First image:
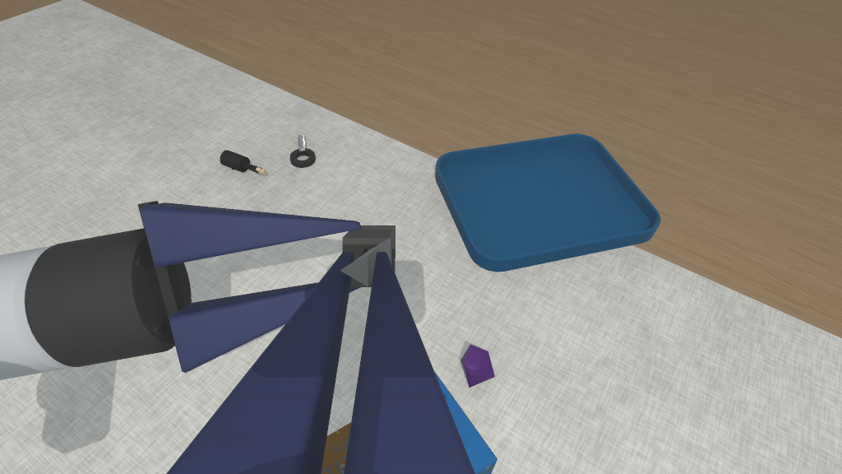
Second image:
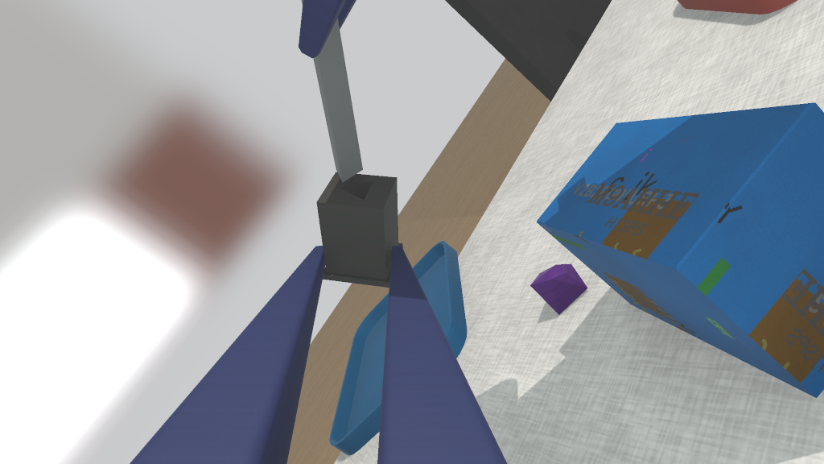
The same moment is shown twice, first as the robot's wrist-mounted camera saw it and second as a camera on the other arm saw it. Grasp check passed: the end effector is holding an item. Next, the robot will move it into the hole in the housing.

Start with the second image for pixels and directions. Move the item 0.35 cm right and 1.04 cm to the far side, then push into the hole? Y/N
No. That move goes the wrong way. Swing the item's tail end 5° right, pivoting on its tip. Twist it 29° counterclockwise, as seen from its tail end. Shift the item 0.35 cm right and 1.04 cm to the near side. Then guide it straight in.
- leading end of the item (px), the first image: (383, 249)
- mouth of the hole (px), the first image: (365, 262)
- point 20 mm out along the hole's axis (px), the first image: (360, 271)
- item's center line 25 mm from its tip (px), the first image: (376, 255)
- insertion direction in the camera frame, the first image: [0.00, -0.15, 0.99]
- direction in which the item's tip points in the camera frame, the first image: [0.05, -0.08, 1.00]
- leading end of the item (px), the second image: (347, 173)
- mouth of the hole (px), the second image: (358, 189)
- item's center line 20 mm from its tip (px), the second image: (337, 124)
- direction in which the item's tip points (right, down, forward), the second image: [0.08, 0.78, 0.61]
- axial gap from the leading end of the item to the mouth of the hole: 0.09 cm
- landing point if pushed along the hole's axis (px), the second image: (347, 175)
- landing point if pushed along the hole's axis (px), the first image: (384, 248)

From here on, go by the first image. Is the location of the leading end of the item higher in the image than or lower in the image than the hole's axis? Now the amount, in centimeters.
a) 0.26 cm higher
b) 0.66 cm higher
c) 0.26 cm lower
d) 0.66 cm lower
b

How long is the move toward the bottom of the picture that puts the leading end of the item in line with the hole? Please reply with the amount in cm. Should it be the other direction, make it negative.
0.66

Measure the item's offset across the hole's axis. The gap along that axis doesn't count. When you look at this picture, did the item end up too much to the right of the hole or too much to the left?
right

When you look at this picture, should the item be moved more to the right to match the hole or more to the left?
left
